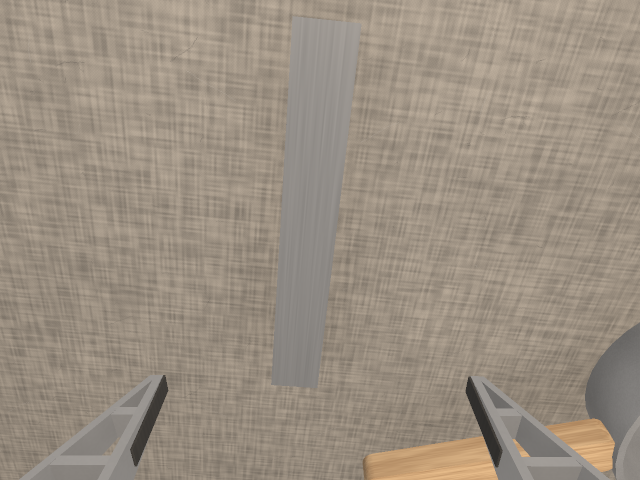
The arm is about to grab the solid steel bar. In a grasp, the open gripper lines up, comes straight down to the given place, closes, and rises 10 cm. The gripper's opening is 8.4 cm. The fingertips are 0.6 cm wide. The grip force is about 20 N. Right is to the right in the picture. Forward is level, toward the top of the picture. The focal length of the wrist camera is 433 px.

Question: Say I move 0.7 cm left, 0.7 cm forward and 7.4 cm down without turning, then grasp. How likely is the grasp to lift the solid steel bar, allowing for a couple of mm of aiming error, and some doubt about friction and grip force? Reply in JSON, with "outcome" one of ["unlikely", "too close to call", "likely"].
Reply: {"outcome": "likely"}
